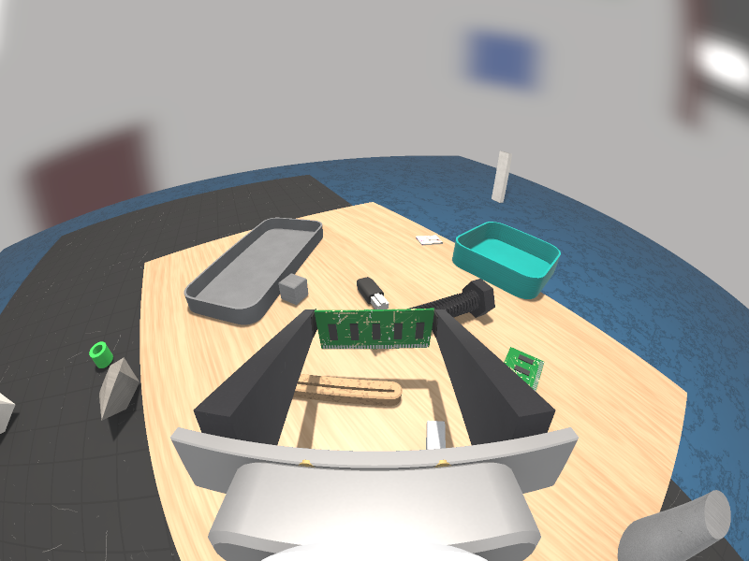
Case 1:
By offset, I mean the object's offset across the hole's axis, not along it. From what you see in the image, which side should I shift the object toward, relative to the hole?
The left

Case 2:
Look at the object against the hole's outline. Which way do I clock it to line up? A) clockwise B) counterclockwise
A

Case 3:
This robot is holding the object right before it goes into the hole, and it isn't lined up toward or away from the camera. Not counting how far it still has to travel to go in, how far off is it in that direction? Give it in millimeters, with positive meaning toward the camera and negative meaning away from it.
-20.5 mm

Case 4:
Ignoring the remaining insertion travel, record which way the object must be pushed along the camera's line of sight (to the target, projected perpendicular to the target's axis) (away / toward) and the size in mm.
Toward, 20.5 mm

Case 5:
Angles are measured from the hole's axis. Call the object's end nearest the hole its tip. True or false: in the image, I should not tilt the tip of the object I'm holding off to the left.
False

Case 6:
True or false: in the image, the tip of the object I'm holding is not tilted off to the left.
True

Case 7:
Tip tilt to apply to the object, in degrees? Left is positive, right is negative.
+3°
